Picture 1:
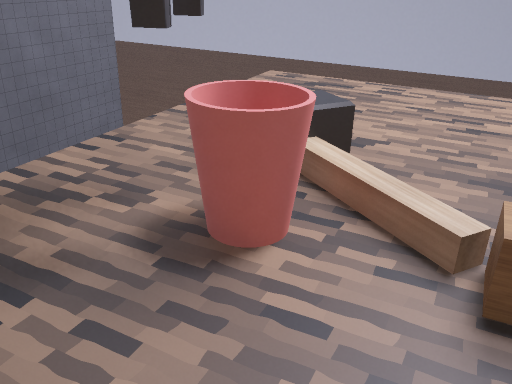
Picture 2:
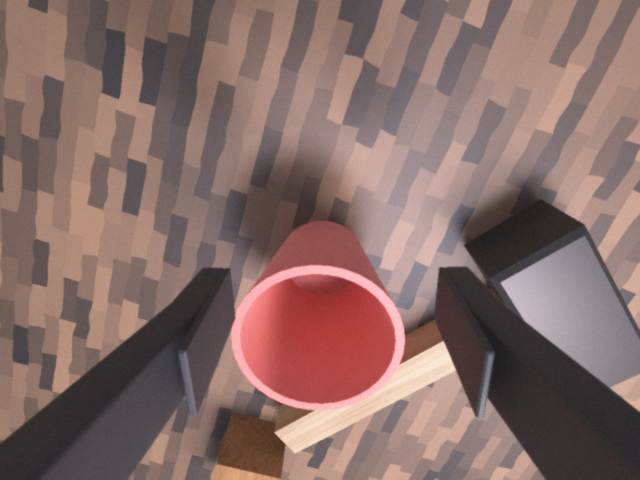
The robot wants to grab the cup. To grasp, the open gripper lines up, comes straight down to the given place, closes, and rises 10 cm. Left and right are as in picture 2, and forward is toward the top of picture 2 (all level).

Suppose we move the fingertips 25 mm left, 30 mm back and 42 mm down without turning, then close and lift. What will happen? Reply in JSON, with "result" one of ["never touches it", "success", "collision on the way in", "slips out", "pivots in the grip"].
{"result": "success"}
